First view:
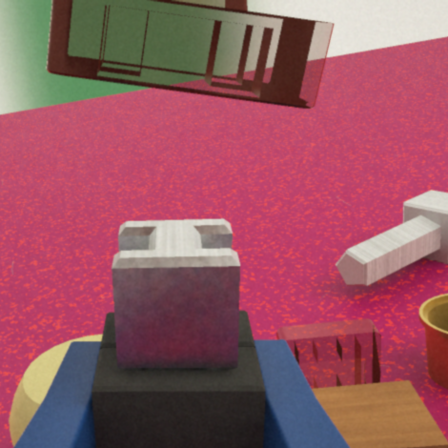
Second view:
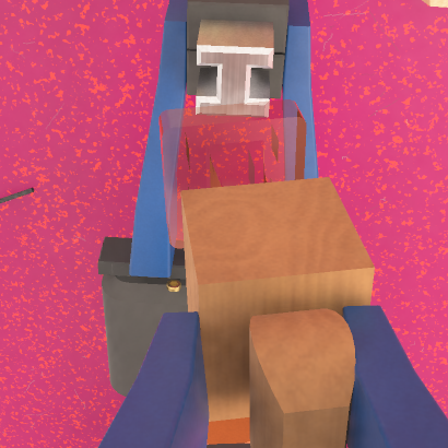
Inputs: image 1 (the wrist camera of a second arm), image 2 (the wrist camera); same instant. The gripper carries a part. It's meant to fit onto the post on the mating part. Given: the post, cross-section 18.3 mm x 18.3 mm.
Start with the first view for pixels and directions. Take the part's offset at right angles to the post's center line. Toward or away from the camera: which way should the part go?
Away from the camera
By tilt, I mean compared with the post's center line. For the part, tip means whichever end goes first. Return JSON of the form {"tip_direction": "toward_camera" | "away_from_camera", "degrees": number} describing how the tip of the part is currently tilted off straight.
{"tip_direction": "toward_camera", "degrees": 2}
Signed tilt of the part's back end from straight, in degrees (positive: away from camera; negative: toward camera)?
+2°
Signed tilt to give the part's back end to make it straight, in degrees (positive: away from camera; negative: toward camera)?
-2°
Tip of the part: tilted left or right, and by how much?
Left by 10°
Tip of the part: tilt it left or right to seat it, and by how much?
Right by 10°
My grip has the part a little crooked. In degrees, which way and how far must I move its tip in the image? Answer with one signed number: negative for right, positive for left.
-10°
